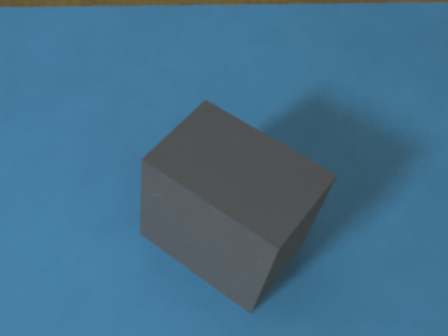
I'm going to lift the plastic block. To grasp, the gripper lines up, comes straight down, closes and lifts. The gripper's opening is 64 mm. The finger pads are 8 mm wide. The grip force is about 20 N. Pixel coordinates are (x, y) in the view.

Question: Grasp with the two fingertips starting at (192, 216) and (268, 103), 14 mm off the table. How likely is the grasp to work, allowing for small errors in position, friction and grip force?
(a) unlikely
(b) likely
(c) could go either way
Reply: a
